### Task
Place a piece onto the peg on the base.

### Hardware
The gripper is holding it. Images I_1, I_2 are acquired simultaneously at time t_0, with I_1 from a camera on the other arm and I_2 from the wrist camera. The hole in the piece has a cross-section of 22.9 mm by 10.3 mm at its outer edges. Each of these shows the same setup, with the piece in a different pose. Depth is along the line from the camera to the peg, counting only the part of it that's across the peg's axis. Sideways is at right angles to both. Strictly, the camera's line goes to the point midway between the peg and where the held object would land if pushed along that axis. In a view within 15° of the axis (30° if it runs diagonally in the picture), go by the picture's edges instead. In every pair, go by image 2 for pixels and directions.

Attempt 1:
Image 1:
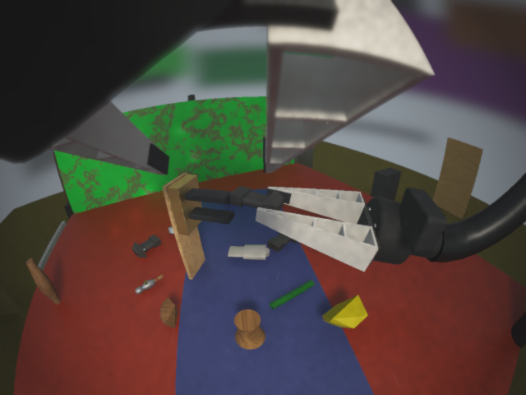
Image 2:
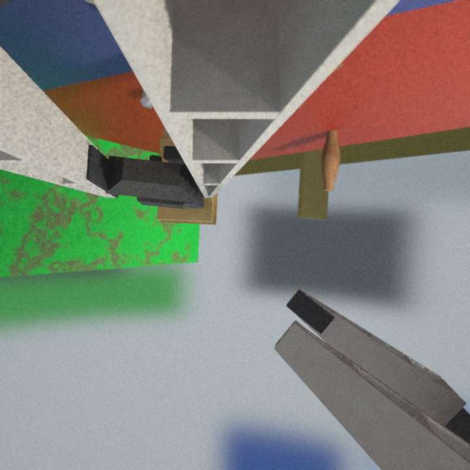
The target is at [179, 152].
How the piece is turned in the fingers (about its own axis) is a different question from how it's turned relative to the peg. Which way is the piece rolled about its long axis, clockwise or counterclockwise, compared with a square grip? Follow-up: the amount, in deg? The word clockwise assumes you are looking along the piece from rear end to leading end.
clockwise, 4.5°
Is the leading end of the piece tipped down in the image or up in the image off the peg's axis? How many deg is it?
down, 4.5°
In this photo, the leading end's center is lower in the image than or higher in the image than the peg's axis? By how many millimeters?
lower, 29 mm
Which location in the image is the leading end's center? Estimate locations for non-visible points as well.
[163, 196]
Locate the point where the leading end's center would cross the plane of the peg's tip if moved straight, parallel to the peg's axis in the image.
[164, 196]

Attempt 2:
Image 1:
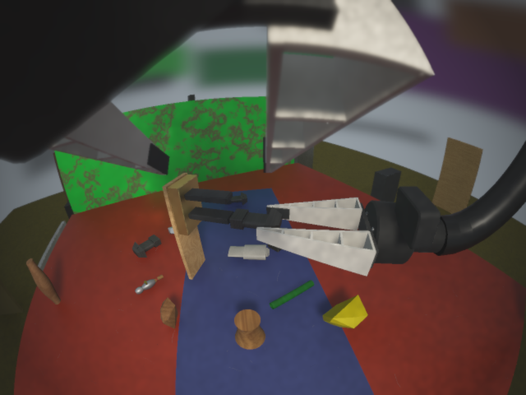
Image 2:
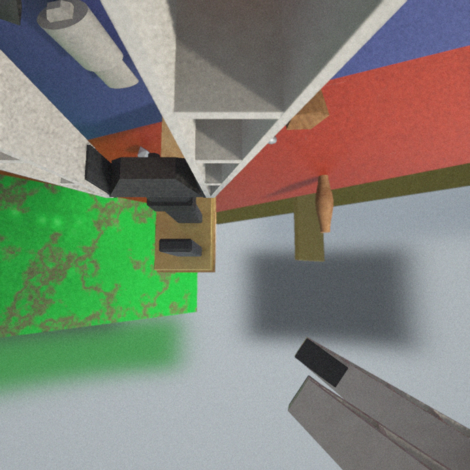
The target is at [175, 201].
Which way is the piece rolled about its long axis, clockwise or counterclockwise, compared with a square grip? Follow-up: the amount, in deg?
0.0°
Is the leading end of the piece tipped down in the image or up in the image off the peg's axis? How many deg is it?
0.0°
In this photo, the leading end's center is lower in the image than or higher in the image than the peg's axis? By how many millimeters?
0 mm
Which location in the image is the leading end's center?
[175, 200]
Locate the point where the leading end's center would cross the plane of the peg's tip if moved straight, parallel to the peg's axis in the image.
[175, 201]

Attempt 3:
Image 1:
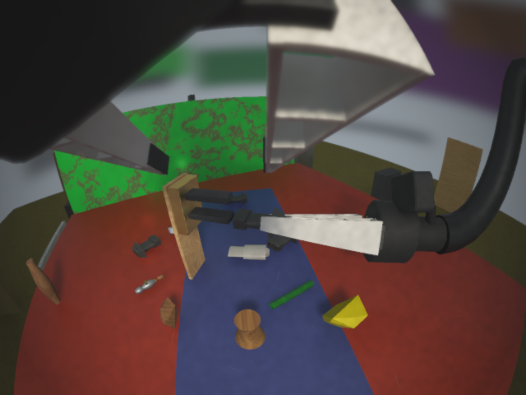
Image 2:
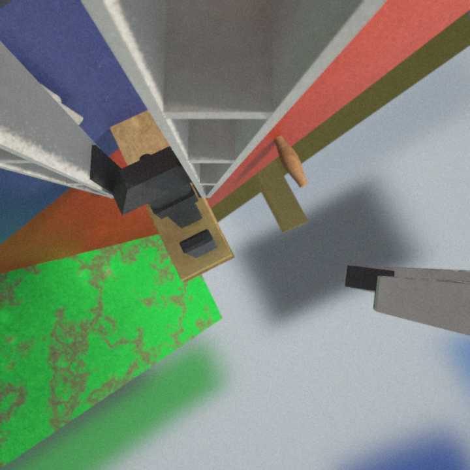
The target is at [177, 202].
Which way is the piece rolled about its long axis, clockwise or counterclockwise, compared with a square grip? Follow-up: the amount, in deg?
counterclockwise, 26.7°
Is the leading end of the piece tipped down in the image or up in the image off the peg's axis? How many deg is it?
up, 0.2°
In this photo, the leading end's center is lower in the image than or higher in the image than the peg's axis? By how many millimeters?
0 mm
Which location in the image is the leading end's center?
[175, 200]
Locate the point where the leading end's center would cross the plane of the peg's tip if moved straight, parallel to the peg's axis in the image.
[177, 202]

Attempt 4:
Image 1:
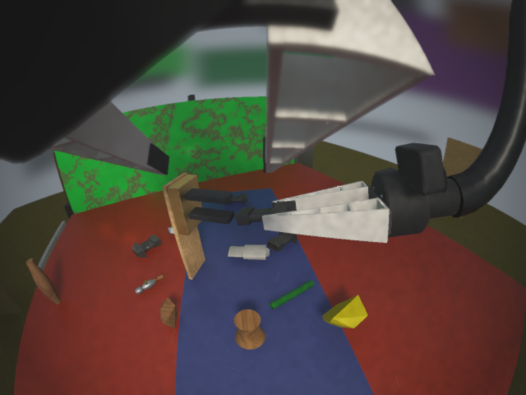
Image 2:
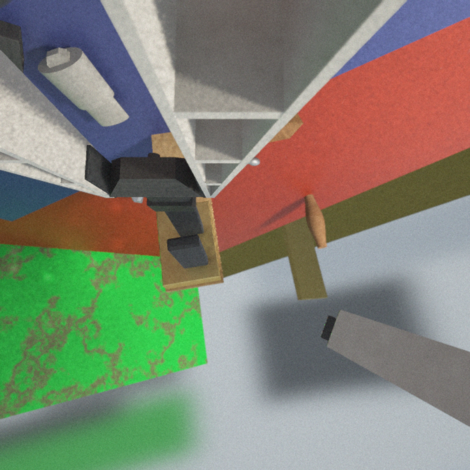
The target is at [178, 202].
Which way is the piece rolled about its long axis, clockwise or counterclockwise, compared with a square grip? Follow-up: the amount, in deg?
0.0°
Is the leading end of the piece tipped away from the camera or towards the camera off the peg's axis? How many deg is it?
away, 9.9°
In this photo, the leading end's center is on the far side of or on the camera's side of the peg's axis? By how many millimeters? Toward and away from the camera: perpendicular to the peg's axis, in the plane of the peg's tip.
camera's side, 3 mm
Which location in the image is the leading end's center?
[175, 200]
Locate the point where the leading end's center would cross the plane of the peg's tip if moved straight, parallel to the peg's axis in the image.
[178, 207]

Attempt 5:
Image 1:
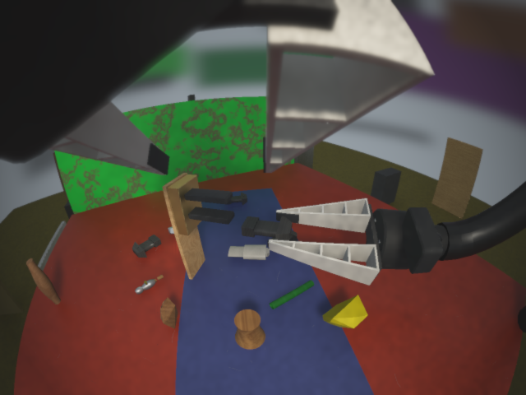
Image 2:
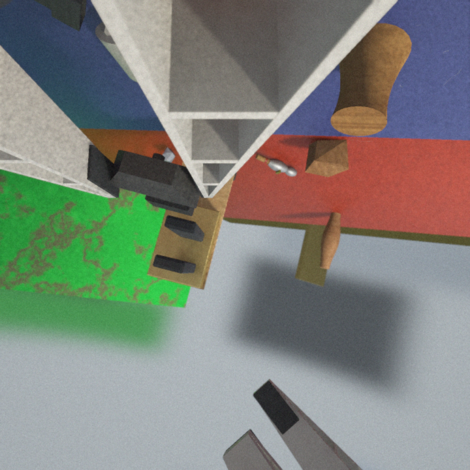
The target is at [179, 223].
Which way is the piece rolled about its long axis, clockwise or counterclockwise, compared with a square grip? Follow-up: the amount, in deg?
clockwise, 15.1°
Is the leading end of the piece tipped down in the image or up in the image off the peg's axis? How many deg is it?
0.0°
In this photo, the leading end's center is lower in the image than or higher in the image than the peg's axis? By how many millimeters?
higher, 12 mm
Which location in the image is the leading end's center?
[175, 200]
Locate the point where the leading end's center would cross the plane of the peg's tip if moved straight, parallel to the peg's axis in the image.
[179, 206]
